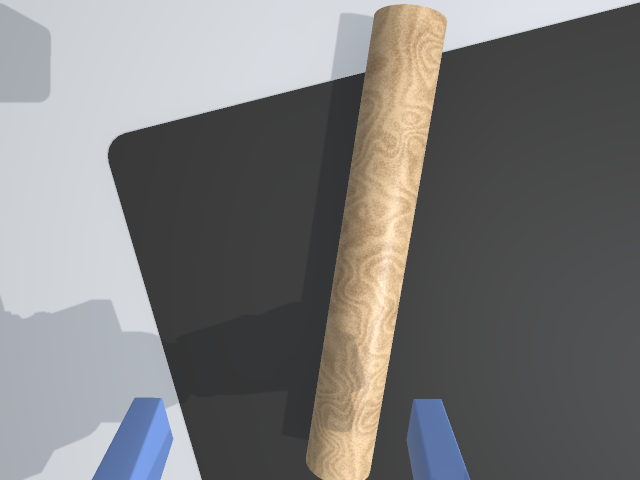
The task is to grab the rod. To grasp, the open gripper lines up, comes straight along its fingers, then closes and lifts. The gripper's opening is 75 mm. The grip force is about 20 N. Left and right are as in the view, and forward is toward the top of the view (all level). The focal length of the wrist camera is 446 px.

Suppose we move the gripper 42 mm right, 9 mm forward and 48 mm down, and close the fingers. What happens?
It's held firmly, and lifts cleanly.

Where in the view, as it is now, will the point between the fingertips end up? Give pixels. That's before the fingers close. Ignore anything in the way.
[397, 341]

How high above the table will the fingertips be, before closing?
12 mm

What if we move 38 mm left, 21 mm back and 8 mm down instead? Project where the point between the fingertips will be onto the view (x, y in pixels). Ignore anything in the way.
[175, 469]

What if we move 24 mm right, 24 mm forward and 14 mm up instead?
[372, 364]
